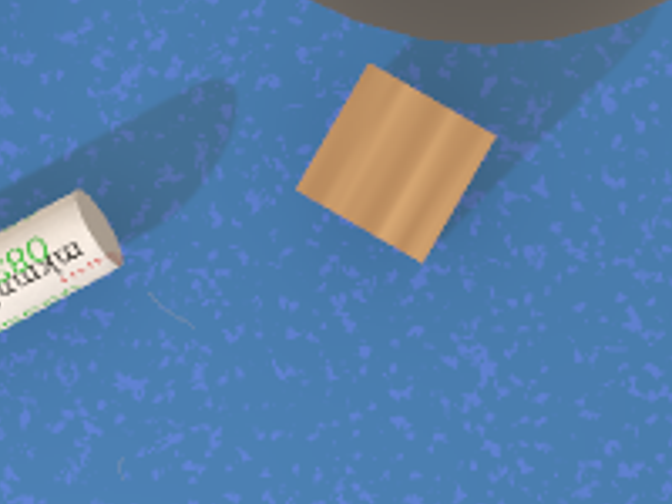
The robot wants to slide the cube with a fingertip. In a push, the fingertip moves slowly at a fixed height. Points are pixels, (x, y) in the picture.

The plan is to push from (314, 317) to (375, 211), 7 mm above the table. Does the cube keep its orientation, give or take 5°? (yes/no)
yes

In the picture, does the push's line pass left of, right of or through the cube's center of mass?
Through it

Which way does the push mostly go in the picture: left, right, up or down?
up
